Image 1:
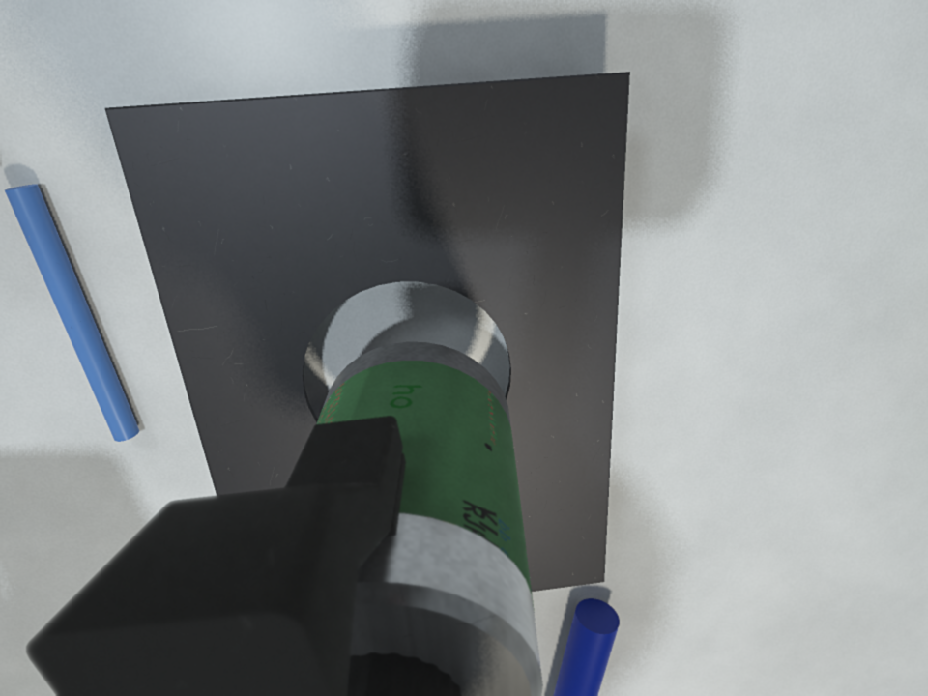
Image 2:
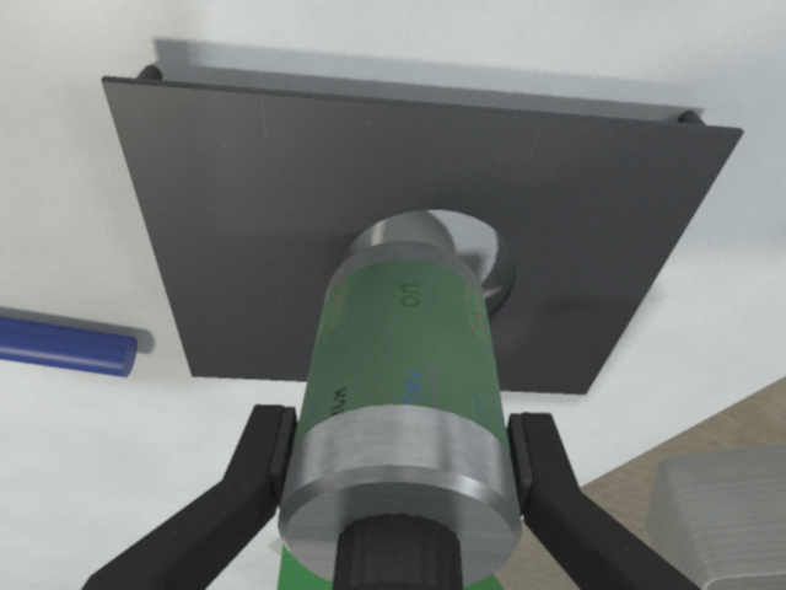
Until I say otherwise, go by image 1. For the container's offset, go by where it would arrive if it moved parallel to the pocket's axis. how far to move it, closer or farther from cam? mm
closer, 7 mm

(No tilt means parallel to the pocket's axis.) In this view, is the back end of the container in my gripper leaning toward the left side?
Yes

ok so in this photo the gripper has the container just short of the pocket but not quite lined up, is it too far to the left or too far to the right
too far to the right

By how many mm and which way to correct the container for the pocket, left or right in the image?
2 mm left

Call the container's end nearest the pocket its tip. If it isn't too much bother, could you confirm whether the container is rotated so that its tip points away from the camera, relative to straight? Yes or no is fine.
No

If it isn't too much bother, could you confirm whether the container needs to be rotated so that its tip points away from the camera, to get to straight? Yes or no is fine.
Yes
